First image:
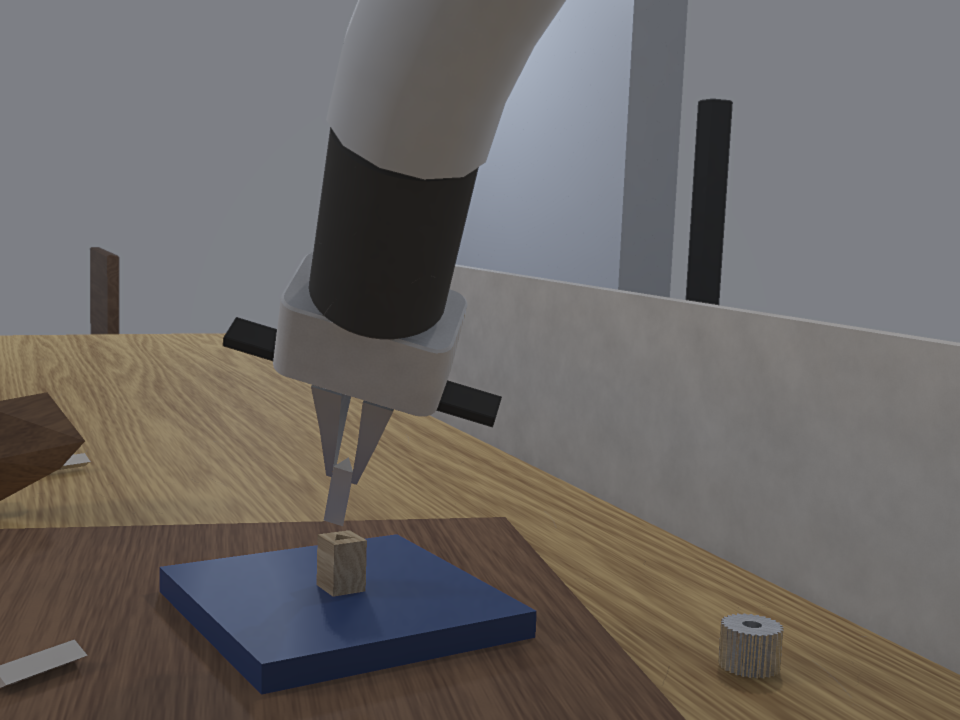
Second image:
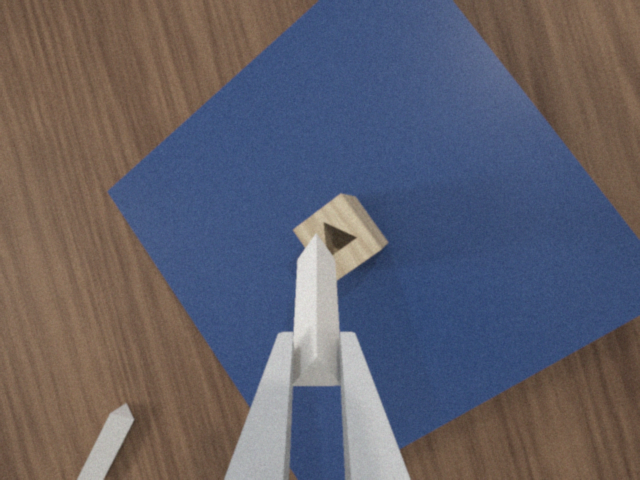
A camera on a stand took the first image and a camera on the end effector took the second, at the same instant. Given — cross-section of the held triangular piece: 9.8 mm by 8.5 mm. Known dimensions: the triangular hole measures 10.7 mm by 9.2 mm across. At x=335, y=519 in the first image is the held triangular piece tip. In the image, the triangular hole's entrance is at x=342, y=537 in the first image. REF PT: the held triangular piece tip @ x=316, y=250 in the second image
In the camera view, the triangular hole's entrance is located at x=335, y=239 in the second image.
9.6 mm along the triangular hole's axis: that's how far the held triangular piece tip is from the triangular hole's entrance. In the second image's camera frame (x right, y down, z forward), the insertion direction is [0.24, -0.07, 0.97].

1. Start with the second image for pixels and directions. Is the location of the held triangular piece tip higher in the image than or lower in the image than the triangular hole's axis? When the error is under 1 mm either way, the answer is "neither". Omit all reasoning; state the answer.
Lower
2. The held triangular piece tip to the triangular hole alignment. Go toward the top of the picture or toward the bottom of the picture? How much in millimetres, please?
Up, 2.4 mm
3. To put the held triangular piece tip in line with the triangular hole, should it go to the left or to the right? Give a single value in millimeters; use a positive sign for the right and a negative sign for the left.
3.2
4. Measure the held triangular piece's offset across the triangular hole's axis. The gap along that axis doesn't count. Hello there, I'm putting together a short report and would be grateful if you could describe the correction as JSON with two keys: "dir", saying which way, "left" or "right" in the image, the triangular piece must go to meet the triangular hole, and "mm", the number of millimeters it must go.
{"dir": "right", "mm": 3.2}
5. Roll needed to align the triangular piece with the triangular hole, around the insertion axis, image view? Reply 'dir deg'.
ccw 40
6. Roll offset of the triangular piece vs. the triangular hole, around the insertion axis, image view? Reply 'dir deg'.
cw 40
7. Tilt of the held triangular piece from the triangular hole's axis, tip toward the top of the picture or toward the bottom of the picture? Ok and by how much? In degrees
Up, 32°
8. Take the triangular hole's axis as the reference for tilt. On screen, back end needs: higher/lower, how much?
Higher, 32°
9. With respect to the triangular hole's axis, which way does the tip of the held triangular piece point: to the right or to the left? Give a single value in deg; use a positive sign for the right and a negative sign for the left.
-12
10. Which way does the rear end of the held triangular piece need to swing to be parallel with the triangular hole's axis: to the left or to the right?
Left
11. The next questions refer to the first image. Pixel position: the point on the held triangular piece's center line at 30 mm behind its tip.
x=342, y=477
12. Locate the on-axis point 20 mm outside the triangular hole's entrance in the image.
x=343, y=497
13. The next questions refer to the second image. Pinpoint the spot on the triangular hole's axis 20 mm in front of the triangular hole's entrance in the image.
x=318, y=245
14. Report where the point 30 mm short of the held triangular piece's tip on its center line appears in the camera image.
x=316, y=341
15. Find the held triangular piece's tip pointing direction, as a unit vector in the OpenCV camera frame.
[-0.01, -0.59, 0.81]
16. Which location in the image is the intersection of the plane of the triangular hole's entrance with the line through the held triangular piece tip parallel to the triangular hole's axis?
x=324, y=247
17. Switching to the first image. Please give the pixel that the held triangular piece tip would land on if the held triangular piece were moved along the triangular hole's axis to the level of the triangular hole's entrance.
x=334, y=538
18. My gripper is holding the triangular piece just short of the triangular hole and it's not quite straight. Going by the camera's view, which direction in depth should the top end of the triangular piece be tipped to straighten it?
Away from the camera
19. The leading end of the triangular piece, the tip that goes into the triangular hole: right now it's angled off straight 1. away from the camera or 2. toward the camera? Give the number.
1
